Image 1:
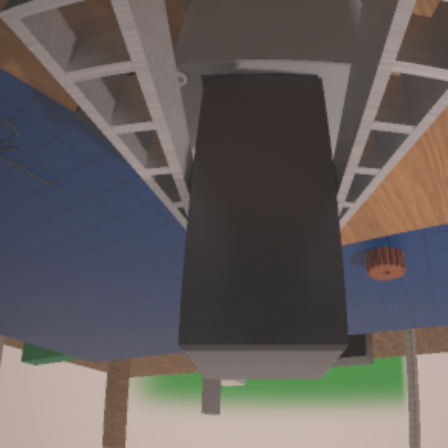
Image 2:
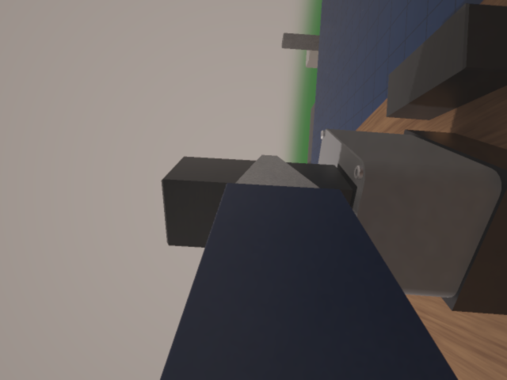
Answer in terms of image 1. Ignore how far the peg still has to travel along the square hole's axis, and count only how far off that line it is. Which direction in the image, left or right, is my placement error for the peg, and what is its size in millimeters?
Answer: Right, 1 mm
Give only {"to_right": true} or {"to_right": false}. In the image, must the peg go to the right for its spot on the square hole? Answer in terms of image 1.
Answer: {"to_right": false}
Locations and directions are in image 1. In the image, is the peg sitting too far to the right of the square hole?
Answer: Yes
